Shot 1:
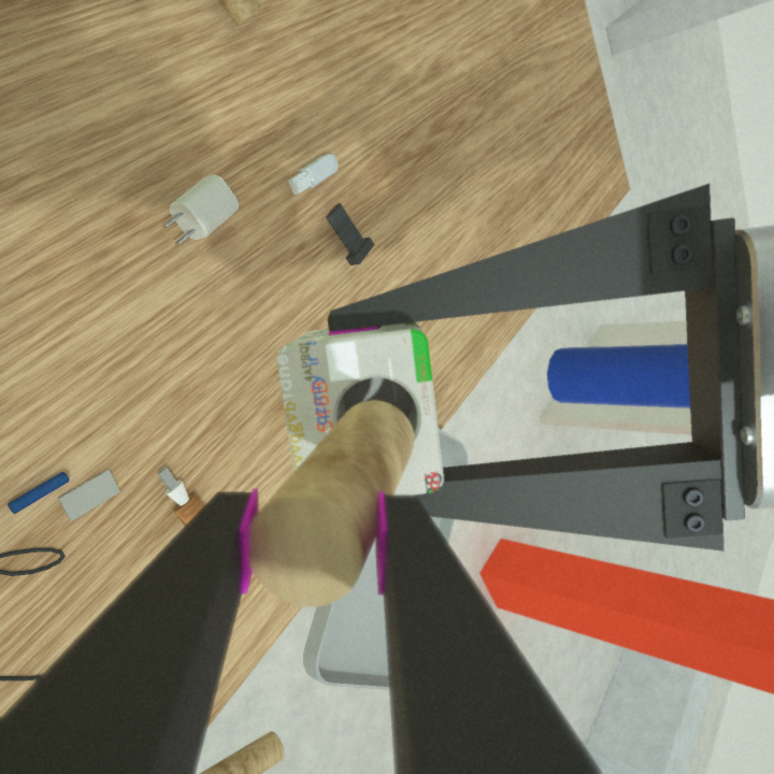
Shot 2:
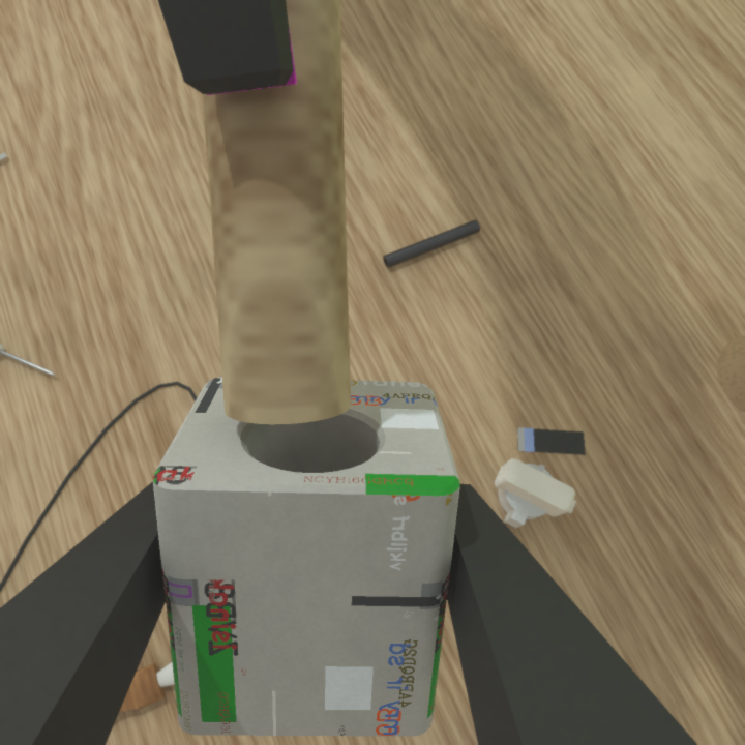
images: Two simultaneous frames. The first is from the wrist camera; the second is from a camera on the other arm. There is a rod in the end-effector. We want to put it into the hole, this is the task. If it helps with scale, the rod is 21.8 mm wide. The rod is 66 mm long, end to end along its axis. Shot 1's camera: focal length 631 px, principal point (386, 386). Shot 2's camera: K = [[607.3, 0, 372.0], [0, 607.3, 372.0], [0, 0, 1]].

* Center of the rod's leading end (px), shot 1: (375, 438)
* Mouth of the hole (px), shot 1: (376, 418)
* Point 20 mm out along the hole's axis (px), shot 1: (375, 435)
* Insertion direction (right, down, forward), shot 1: [0.00, -0.16, 0.99]
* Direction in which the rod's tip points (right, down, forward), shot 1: [0.18, -0.24, 0.95]
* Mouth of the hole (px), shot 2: (313, 434)
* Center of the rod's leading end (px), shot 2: (288, 406)
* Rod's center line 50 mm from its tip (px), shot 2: (274, 100)
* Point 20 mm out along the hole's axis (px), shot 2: (314, 326)
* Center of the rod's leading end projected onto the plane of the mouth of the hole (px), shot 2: (288, 431)
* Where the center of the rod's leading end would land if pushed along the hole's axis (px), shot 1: (376, 434)

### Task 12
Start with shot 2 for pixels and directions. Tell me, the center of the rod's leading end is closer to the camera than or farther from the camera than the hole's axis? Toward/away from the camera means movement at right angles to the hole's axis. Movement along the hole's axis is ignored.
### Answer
Farther

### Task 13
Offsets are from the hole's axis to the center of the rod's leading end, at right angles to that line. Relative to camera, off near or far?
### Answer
Far

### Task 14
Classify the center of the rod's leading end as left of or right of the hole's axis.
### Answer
Left

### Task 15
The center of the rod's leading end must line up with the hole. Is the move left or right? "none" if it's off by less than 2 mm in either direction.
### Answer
Right

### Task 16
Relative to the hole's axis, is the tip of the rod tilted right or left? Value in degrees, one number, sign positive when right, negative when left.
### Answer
+2

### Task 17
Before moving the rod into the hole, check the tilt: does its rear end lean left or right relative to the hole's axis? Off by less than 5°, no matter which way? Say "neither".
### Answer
neither

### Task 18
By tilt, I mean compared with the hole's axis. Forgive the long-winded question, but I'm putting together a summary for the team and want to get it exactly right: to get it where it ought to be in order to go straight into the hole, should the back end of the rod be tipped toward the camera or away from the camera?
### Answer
Toward

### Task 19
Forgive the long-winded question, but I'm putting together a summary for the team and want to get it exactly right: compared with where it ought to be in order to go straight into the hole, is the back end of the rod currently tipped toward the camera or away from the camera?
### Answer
Away
